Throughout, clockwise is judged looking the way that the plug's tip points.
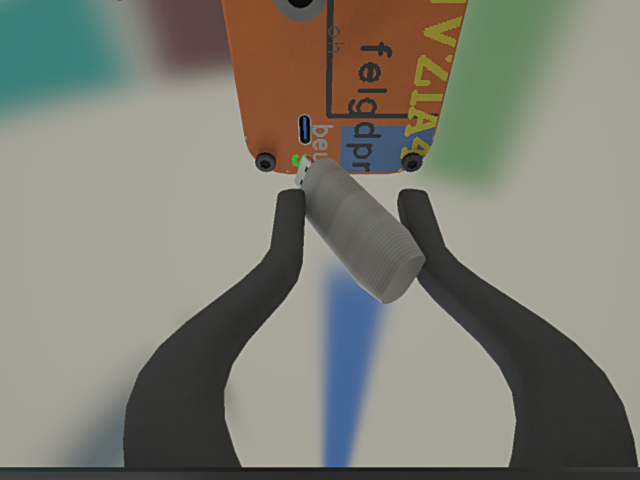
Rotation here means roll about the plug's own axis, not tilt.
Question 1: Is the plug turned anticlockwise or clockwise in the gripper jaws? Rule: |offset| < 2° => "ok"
Clockwise
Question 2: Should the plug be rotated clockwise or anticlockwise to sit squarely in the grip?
Anticlockwise
